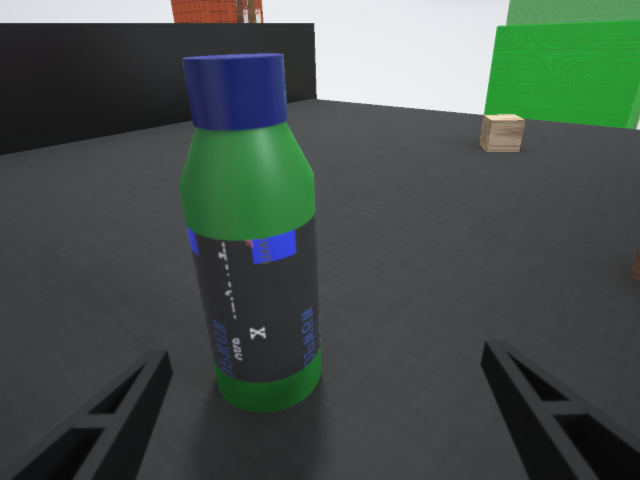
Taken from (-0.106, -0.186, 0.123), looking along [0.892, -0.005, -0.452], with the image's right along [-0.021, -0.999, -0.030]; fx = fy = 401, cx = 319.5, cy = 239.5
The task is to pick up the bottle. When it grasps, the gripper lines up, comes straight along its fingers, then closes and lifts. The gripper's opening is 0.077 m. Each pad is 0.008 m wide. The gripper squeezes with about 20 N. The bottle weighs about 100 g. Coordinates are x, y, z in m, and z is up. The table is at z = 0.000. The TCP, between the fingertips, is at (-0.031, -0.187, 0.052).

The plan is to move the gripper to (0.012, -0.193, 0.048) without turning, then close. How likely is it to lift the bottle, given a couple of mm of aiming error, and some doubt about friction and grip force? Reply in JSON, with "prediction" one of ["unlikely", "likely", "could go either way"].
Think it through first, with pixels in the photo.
Open fingertips: (230, 279) and (452, 273)
Their height above the table: 0.048 m
Way in: a finger hits the bottle at (220, 290).
Answer: {"prediction": "unlikely"}

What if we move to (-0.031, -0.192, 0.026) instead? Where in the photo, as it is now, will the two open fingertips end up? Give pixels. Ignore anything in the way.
(209, 433) and (488, 425)

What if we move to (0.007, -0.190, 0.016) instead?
(231, 360) and (439, 354)

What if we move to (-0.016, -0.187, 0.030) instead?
(199, 379) and (452, 372)

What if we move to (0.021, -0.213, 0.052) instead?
(288, 255) and (501, 248)

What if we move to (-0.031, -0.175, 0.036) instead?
(139, 409) and (429, 401)

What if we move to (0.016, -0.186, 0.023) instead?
(220, 331) and (420, 325)

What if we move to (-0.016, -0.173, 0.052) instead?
(138, 324) and (412, 316)

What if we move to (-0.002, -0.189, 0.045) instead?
(210, 313) and (450, 306)
